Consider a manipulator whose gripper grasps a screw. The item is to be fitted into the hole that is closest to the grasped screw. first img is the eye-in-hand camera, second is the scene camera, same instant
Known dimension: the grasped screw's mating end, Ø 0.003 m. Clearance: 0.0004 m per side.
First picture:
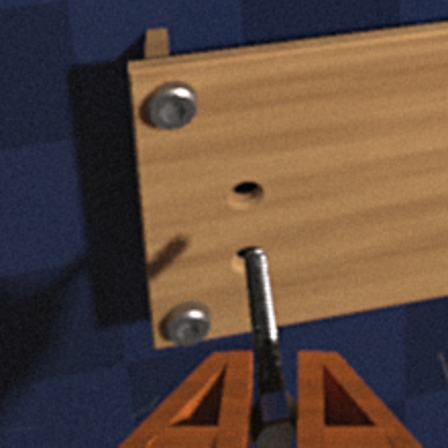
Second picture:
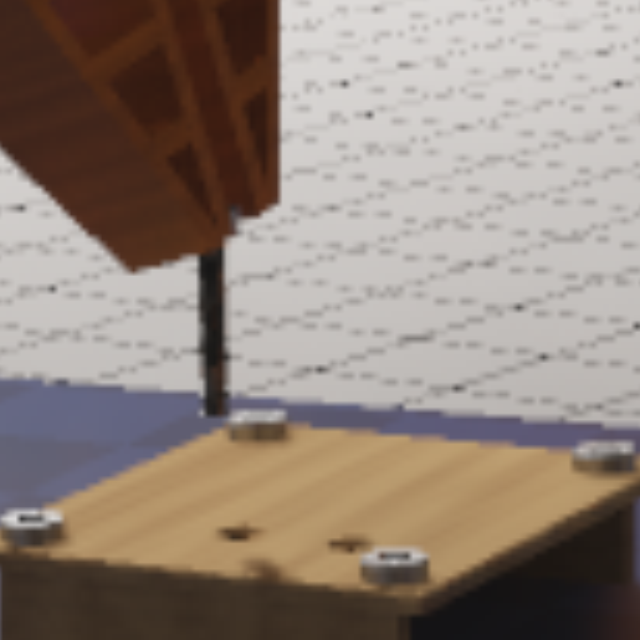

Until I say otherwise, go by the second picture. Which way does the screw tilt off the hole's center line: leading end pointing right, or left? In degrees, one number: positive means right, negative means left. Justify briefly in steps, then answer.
Leading end at (214, 414)
10 mm back along its center line: (212, 313)
If it were straight, that would be at (213, 313)
The difference has a component of 0.5 px left
At about 10.31 px/mm, that's 0.5 / 10.31 = 0.0 mm
Its tail end leans asin(0.0 / 10) = 0° that way
Answer: 0
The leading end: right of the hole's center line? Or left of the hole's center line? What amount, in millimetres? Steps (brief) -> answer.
Leading end at (214, 414), hole at (240, 533)
Gap along the axis ≈ 11.7 mm
Pushed straight in, it lands at (216, 530)
Its miss has a component of 24.0 px left
Scale that way ≈ 10.17 px/mm
Offset = 24.0 / 10.17 = 2.4 mm
Answer: 2.4 mm left
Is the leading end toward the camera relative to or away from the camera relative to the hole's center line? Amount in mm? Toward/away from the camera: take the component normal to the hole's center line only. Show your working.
The second picture: leading end at (214, 414), hole at (240, 533)
The first picture: leading end at (255, 257), hole at (245, 195)
Let g be the gap along the axis, d the offset away from the second picture's camera, and s the offset to the right in the second picture
s ≈ -2.4 mm
In the second picture it looks 11.7 mm out along the axis: 0.97 g + 0.25 d = 11.7
In the first picture it looks 0.2 mm across the axis (right is positive): 0.9 d + 0.43 s = 0.2
Solving: g = 11.7 mm, d = 1.4 mm
Answer: 1.4 mm away
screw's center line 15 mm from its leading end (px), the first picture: (270, 381)
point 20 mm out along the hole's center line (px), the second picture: (237, 333)
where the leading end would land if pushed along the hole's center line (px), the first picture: (245, 180)
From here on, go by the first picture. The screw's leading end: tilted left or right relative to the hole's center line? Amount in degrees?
0°
